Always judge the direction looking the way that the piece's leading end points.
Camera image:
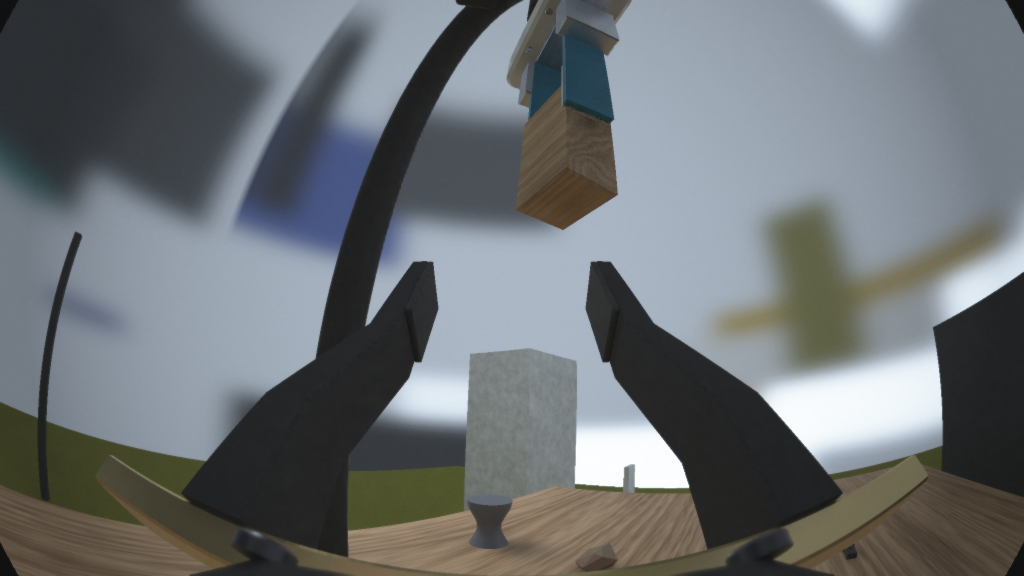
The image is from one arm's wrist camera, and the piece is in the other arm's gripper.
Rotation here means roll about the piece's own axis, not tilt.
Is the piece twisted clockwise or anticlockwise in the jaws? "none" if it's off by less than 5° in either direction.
Anticlockwise
